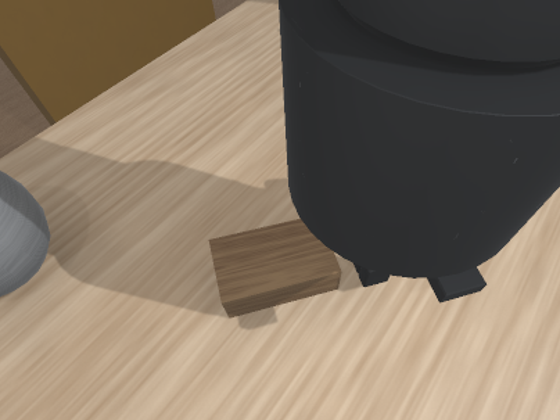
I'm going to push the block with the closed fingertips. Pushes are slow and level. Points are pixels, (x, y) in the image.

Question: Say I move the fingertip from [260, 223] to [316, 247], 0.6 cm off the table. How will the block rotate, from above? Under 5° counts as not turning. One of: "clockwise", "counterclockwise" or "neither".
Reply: clockwise
